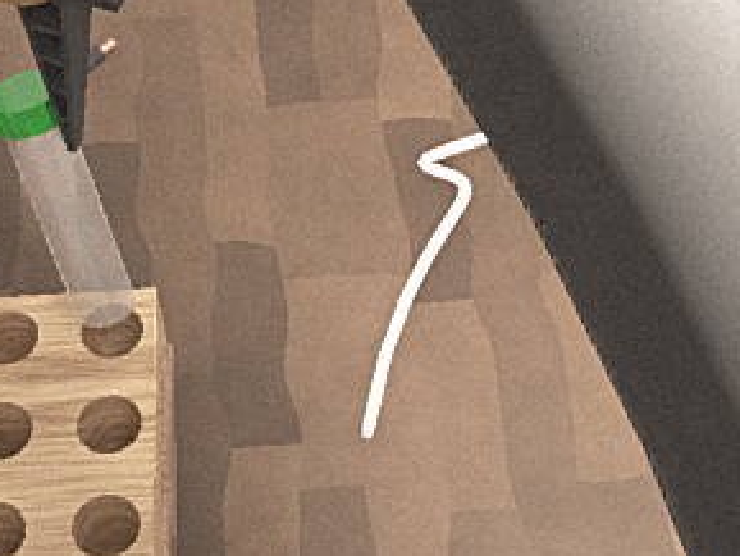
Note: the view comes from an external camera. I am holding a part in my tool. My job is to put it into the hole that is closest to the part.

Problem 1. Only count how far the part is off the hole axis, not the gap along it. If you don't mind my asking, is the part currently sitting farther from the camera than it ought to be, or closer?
farther
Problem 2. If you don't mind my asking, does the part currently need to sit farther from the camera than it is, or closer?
closer
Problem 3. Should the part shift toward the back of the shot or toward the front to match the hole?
Toward the front
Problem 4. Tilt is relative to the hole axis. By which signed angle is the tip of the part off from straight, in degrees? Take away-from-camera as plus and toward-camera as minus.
-21°
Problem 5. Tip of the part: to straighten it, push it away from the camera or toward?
Away
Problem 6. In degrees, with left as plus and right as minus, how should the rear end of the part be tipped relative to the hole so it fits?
-5°
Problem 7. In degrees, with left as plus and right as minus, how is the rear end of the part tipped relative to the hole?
+5°
